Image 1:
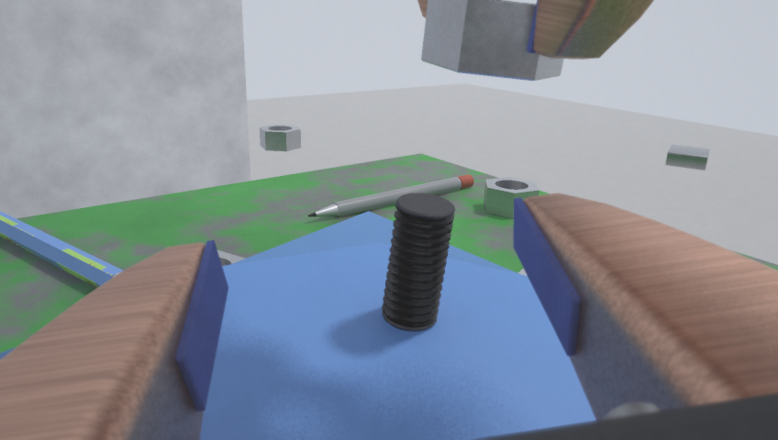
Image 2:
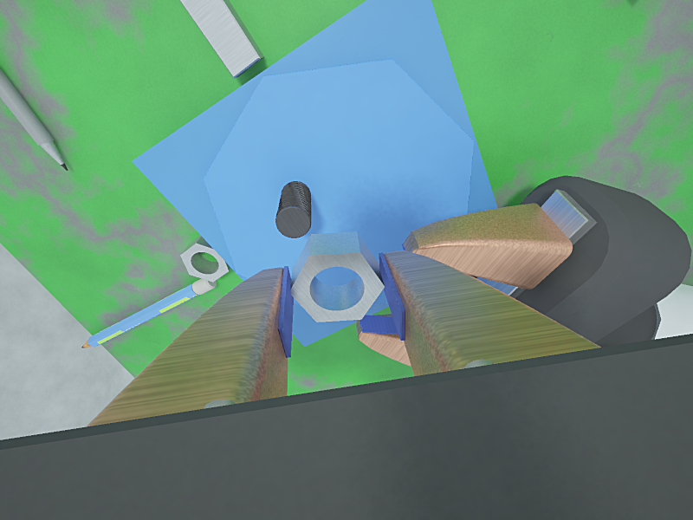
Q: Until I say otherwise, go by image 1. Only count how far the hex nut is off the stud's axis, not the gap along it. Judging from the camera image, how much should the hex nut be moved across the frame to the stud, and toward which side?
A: 9.6 mm toward the left
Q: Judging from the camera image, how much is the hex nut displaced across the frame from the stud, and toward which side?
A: 9.6 mm toward the right
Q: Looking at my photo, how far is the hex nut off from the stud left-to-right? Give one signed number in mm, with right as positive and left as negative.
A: +9.6 mm
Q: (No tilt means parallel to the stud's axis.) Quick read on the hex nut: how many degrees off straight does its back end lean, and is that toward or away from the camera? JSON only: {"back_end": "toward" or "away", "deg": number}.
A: {"back_end": "away", "deg": 2}
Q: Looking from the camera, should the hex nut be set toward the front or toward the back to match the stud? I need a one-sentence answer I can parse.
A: It should be set toward the back.
